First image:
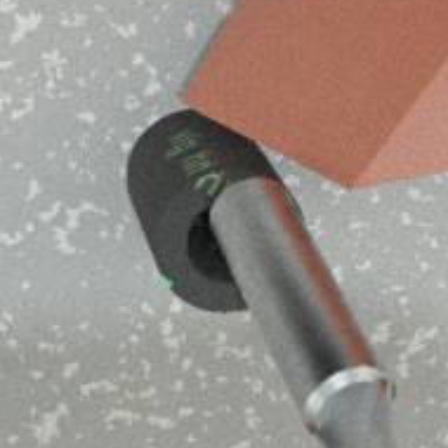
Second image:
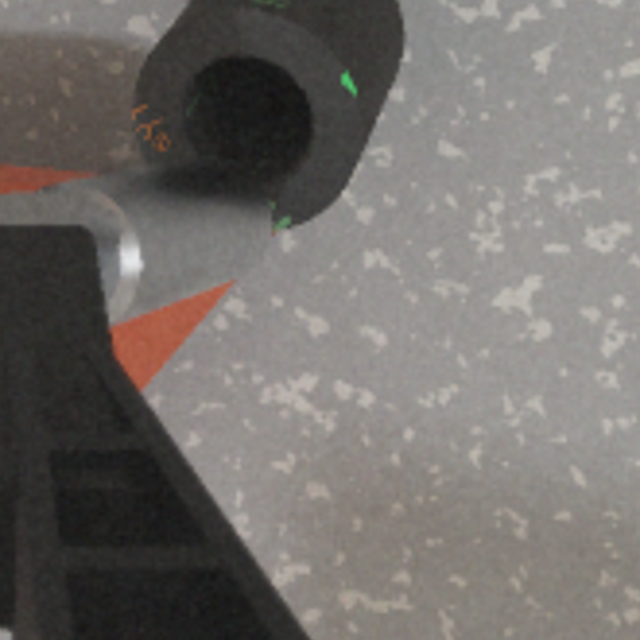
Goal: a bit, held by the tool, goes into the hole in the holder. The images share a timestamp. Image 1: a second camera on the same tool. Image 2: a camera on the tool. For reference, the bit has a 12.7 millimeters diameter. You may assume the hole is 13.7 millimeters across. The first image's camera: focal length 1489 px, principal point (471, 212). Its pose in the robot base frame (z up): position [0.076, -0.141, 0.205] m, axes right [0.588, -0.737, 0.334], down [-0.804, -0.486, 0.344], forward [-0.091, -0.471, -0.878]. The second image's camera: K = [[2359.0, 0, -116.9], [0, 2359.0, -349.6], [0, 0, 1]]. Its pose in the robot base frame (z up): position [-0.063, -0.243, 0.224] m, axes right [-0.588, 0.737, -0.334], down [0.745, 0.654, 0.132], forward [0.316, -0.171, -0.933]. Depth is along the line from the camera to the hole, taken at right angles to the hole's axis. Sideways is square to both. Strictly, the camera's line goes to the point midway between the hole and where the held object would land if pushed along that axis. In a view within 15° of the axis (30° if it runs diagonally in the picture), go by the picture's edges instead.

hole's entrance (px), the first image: (231, 242)
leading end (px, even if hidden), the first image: (248, 208)
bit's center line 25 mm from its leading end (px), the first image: (300, 309)
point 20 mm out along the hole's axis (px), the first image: (258, 292)
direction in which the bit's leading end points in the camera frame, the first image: [-0.40, -0.57, 0.72]
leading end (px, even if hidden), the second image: (214, 218)
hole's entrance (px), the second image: (245, 121)
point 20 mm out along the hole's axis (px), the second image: (206, 187)
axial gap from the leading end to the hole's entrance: 7.0 mm
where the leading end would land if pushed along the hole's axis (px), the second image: (228, 194)
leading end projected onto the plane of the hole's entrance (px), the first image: (239, 192)
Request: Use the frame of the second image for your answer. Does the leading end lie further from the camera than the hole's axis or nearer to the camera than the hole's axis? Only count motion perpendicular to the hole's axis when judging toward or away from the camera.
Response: further
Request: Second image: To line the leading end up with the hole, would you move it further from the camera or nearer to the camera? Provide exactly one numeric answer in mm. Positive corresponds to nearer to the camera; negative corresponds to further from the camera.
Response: 8.0
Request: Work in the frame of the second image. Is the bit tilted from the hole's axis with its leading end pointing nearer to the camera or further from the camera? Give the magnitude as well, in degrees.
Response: further, 11.6 degrees
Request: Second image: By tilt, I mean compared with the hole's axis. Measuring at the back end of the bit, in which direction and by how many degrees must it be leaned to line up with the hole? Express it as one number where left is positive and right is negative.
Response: -11.3°
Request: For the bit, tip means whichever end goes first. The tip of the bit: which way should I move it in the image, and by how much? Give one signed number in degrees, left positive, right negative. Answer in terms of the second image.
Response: 11.3°
